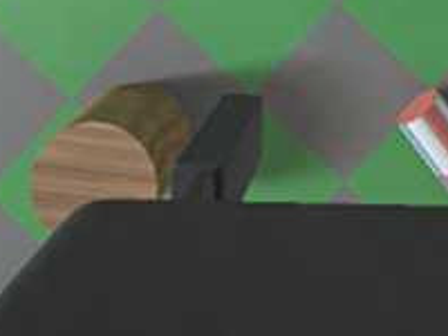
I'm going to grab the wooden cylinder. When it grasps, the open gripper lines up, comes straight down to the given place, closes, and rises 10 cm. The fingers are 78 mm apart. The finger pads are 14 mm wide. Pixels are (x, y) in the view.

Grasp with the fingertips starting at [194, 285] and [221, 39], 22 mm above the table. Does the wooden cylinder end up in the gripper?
No
